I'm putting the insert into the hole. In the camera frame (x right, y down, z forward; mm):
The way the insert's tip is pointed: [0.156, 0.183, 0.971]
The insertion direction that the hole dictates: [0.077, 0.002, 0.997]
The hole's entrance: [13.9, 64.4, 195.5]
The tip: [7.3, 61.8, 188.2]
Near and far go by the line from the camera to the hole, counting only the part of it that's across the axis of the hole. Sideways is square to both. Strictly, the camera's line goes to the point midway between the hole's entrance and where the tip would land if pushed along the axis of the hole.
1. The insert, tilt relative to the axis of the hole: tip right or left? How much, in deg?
5° right
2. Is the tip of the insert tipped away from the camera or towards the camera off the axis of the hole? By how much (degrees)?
10° away
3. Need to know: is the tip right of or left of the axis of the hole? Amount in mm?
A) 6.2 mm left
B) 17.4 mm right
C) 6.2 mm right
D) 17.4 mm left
A
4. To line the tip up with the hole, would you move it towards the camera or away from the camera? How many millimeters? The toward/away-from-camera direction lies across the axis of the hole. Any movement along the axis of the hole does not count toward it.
2.2 mm away
